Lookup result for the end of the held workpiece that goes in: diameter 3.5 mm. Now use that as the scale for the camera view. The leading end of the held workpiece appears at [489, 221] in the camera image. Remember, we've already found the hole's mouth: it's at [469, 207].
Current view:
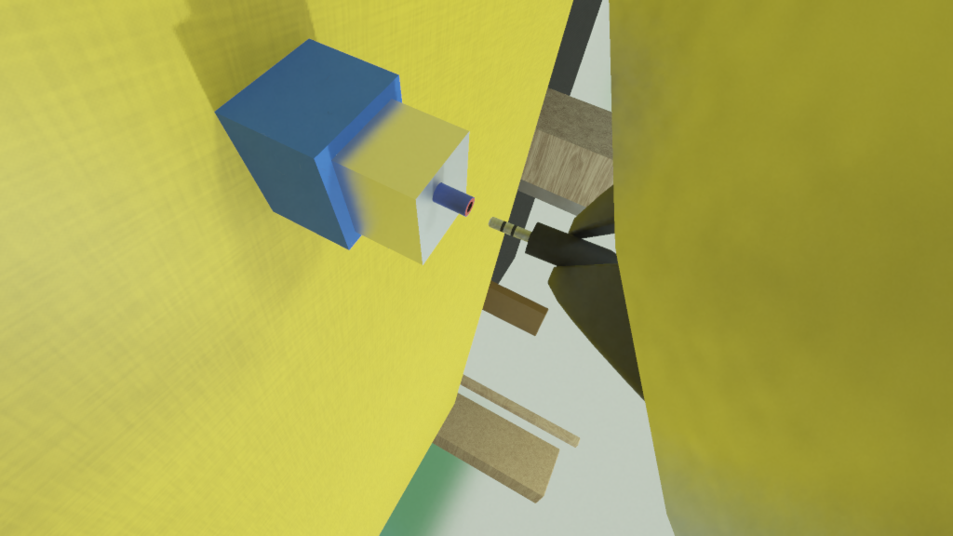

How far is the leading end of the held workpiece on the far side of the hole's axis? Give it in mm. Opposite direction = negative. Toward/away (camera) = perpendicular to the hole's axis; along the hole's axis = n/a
-13.4
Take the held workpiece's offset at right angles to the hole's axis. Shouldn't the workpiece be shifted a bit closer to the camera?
No
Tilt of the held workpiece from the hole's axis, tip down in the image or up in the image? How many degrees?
3° down
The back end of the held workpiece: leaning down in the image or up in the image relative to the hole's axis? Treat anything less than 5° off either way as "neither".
neither
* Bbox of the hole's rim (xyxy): [466, 201, 472, 212]
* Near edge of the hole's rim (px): [468, 206]
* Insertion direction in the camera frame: [-0.88, -0.43, 0.19]
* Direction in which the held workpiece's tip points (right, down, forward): [-0.91, -0.38, 0.18]
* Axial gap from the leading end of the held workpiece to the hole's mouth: 11.5 mm
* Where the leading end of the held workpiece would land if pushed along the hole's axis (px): [457, 206]
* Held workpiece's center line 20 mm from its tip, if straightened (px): [548, 248]
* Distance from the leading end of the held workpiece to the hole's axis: 13.5 mm
